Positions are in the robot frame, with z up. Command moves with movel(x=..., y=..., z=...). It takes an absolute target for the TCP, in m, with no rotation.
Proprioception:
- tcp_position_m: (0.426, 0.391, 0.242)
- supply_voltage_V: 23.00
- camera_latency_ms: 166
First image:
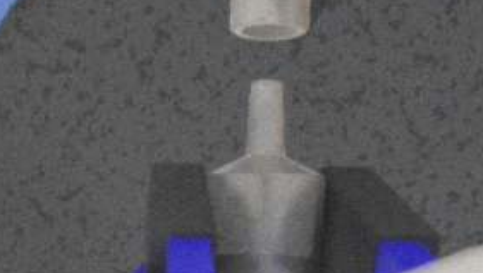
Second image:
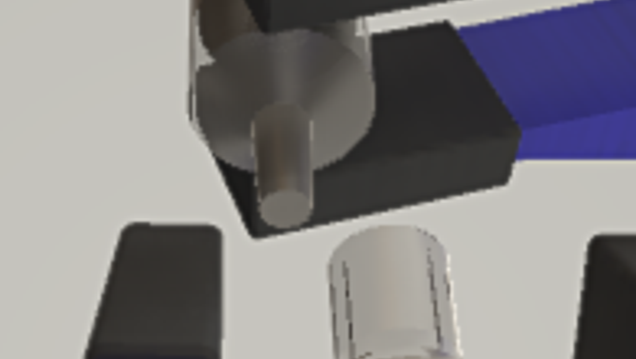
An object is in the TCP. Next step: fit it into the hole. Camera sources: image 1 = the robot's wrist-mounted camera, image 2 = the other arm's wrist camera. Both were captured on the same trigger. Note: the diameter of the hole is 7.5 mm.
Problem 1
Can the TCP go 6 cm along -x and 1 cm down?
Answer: movel(x=0.366, y=0.391, z=0.232)

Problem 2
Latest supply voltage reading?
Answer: 23.00 V
